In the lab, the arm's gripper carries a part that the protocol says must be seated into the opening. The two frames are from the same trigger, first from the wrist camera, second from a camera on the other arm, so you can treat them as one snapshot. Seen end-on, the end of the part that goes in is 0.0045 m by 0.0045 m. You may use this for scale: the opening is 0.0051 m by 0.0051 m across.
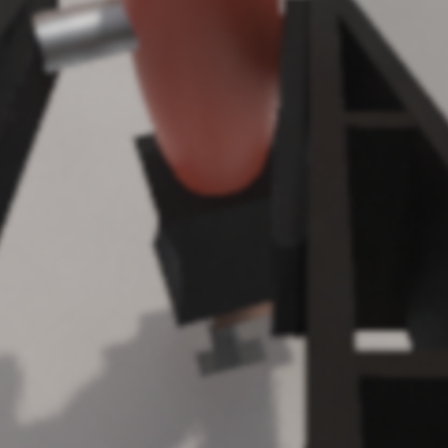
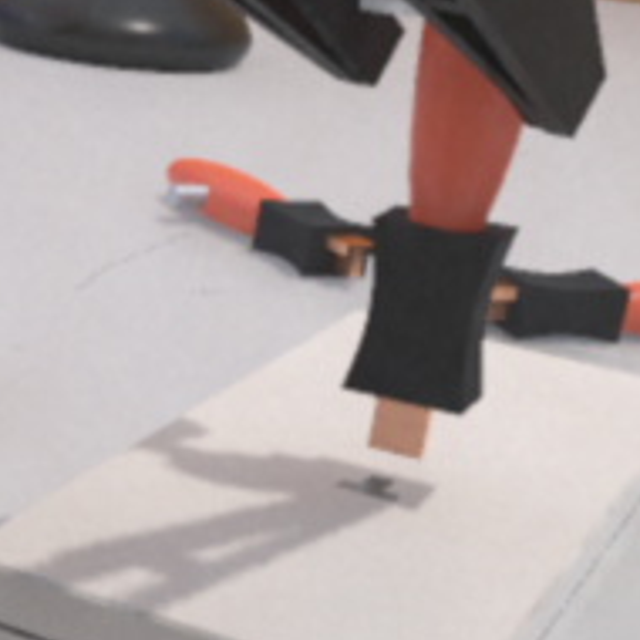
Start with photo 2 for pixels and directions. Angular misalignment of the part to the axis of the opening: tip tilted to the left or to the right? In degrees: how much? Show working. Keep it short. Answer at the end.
Tip at [401, 447]
20 mm back along its center line: [449, 205]
If it were straight, that would be at [453, 206]
The difference has a component of 4.0 px to the left
At about 13.22 px/mm, that's 4.0 / 13.22 = 0.3 mm
Its rear end leans asin(0.3 / 20) = 1° that way, so its tip points to the right
=> Right, 1°
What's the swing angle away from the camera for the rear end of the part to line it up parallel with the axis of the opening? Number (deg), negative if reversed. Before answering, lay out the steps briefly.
Tip at [401, 447]
20 mm back along its center line: [449, 205]
If it were straight, that would be at [453, 206]
The difference has a component of 0.2 px further from the camera
At about 2.48 px/mm, that's 0.2 / 2.48 = 0.1 mm
Its rear end leans asin(0.1 / 20) = 0° that way
=> 0
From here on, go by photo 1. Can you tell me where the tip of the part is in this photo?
[234, 298]
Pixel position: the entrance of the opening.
[225, 339]
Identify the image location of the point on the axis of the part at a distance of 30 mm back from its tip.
[208, 57]
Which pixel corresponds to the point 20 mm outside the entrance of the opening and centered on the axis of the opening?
[212, 199]
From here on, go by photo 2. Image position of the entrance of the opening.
[373, 485]
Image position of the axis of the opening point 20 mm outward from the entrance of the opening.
[424, 248]
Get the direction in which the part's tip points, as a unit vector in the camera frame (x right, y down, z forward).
[-0.09, 0.91, 0.40]
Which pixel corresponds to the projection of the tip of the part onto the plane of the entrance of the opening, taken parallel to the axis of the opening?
[392, 484]
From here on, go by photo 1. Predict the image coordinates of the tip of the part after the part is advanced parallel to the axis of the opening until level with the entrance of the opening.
[236, 319]
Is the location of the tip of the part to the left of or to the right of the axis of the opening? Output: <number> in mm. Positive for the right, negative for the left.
0.9
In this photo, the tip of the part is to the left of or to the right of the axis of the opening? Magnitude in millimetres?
Right, 0.9 mm
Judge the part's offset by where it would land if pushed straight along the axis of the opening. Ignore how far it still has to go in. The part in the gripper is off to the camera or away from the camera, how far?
Away from the camera, 1.6 mm.
